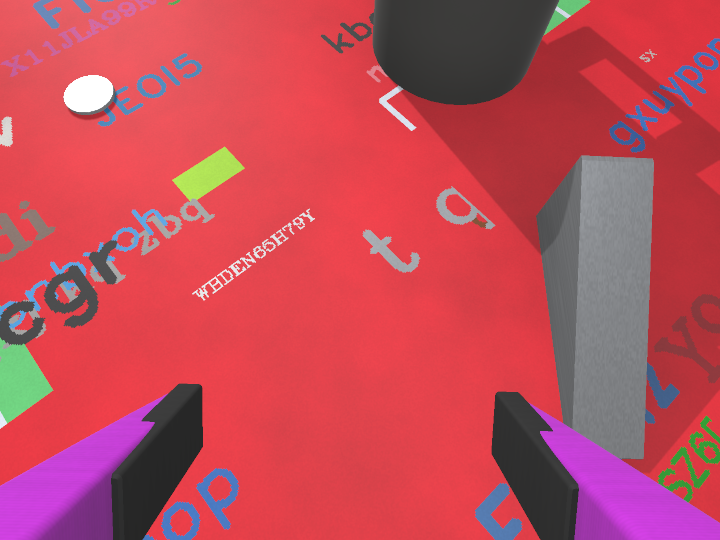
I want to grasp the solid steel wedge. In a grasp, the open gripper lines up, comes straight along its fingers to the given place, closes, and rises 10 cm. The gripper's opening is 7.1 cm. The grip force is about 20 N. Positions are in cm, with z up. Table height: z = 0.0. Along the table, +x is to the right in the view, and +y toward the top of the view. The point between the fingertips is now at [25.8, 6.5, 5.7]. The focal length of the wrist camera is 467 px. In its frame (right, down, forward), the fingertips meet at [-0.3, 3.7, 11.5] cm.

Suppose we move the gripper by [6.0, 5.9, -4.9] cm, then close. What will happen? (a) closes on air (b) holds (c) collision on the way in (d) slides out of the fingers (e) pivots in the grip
c
